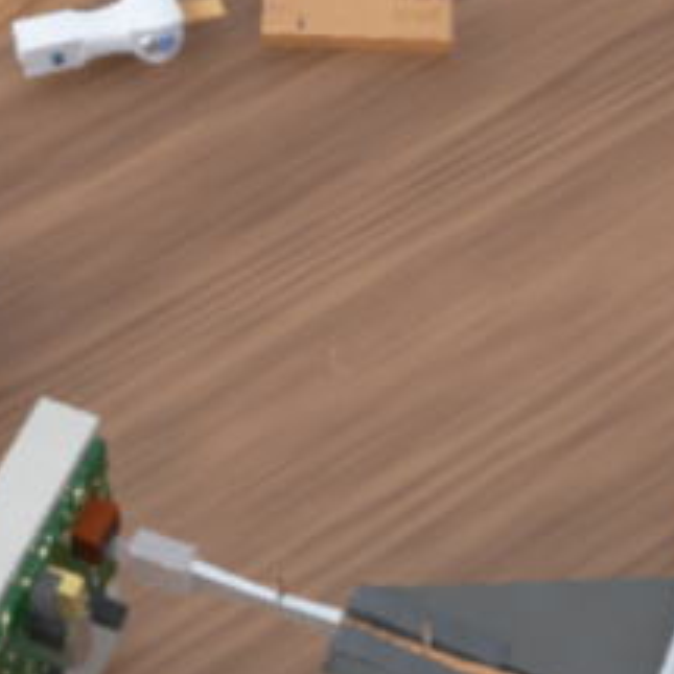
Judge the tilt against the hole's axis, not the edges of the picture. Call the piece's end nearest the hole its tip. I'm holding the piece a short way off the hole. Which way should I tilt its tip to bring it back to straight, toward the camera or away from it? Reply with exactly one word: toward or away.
toward

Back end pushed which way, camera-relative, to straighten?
Away from the camera.

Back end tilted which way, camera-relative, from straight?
Toward the camera.

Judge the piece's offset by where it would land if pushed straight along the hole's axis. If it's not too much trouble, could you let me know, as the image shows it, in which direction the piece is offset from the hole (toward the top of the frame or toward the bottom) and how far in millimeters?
Toward the bottom of the frame, 1.4 mm
